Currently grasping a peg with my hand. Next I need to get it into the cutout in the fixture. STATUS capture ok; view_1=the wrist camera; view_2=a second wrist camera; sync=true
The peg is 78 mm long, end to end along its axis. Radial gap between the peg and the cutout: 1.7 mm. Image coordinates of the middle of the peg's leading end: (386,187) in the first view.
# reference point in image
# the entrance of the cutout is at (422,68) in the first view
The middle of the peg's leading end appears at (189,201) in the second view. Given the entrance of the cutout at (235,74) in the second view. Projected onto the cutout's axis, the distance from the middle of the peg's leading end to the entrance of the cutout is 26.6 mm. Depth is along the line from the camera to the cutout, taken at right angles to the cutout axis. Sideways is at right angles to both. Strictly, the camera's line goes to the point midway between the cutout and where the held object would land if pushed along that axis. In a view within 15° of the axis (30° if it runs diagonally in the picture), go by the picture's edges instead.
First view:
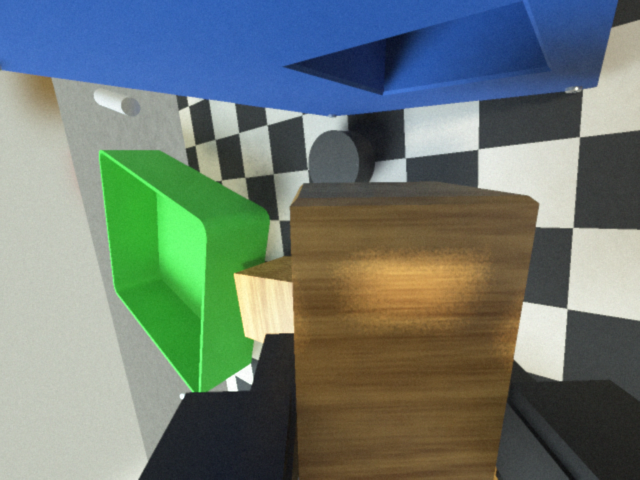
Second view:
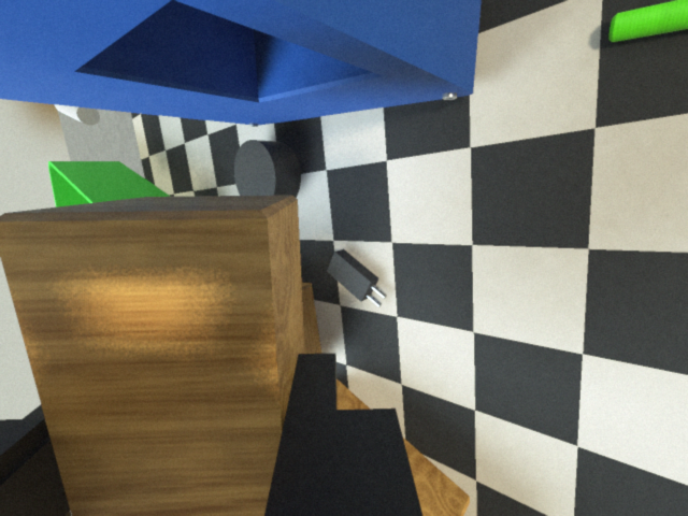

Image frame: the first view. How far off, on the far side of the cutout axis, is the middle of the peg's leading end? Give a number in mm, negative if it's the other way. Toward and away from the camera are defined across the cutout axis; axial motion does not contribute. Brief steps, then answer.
The first view: tip at (386,187), cutout at (422,68)
The second view: tip at (189,201), cutout at (235,74)
Let g be the gap along the axis, d the offset away from the first view's camera, and s the offset to the right in the first view
s ≈ -6.6 mm
In the first view it looks 23.1 mm out along the axis: 0.97 g + 0.23 d + 0.01 s = 23.1
In the second view it looks -11.7 mm across the axis (right is positive): 0.52 d + 0.85 s = -11.7
Solving: g = 26.7 mm, d = -11.7 mm
Answer: -11.7
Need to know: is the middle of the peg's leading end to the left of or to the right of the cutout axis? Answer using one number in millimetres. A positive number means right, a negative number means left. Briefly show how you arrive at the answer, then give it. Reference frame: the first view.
Tip at (386,187), cutout at (422,68)
Gap along the axis ≈ 26.6 mm
Pushed straight in, it lands at (392,56)
Its miss has a component of 31.1 px left
Scale that way ≈ 4.74 px/mm
Offset = 31.1 / 4.74 = 6.6 mm
Answer: -6.6
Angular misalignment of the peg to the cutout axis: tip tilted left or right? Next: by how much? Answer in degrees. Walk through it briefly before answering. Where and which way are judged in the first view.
Tip at (386,187)
50 mm back along its center line: (378,376)
If it were straight, that would be at (378,373)
The difference has a component of 0.6 px right
At about 3.8 px/mm, that's 0.6 / 3.8 = 0.2 mm
Its rear end leans asin(0.2 / 50) = 0° that way
Answer: 0 degrees
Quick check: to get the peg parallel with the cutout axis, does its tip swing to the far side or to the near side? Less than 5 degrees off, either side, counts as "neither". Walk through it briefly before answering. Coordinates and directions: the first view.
If it were straight, the peg would be seen about 96° from end-on
It's seen about 94° from end-on
Its rear end leans 96 - 94 = 2° to the near side, so its tip points to the far side
Answer: neither
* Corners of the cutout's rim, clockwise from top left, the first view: (288,66), (519,4), (547,70), (383,94)
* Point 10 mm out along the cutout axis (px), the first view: (419,114)
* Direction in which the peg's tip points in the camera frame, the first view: [-0.01, -0.97, -0.24]
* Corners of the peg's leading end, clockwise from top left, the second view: (4,212), (147,196), (292,195), (260,210)
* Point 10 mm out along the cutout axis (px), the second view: (239,123)
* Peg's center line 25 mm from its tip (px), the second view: (202,311)
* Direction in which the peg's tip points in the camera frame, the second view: [-0.01, -0.97, -0.24]
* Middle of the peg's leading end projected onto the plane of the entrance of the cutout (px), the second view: (169,60)
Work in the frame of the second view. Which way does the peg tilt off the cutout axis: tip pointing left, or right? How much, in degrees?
1 degree right
